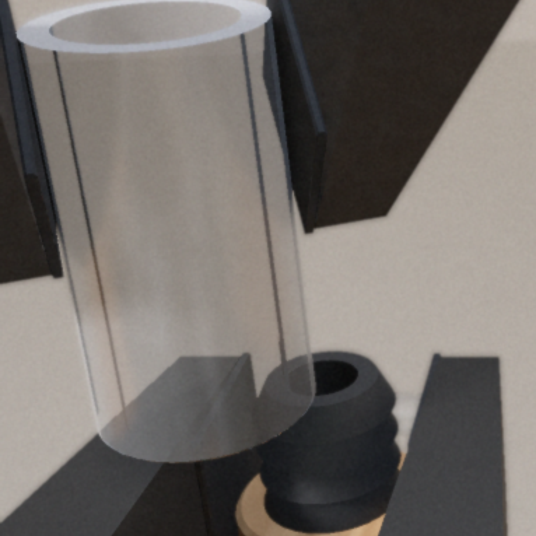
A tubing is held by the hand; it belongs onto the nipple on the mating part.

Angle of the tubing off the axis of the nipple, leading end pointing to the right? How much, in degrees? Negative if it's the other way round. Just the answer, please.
0
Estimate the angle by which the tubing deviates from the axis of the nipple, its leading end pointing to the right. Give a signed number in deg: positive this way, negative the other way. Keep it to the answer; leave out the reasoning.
0
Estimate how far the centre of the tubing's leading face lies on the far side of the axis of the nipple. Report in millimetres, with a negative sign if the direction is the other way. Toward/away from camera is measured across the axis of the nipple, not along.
-5.2
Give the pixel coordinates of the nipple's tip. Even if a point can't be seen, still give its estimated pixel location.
(322, 377)
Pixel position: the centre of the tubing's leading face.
(209, 404)
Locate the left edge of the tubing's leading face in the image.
(97, 423)
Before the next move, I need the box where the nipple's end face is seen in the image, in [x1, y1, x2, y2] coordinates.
[264, 350, 378, 406]
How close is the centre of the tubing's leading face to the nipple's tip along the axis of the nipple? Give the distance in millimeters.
2.0 mm
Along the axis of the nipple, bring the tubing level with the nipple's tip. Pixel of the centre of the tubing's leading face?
(212, 421)
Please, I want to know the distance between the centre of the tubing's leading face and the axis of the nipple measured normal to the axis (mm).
12.2 mm
